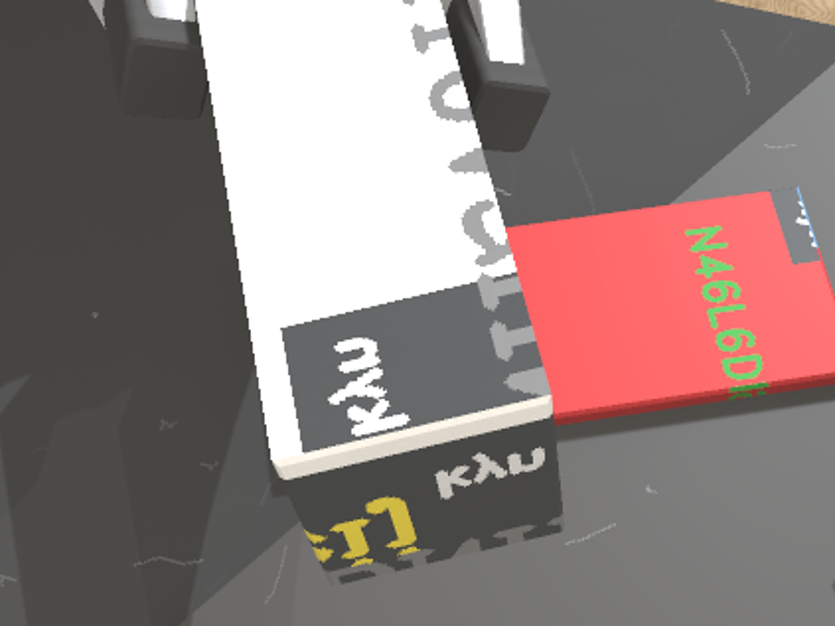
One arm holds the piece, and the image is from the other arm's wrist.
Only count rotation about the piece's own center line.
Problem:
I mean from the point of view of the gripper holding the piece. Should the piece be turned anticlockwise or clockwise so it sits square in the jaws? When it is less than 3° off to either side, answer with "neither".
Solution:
Anticlockwise
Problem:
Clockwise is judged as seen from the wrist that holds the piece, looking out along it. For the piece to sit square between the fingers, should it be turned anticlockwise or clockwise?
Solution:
Anticlockwise
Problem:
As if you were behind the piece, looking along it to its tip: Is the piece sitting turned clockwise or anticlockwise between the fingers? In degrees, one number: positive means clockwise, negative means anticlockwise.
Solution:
26
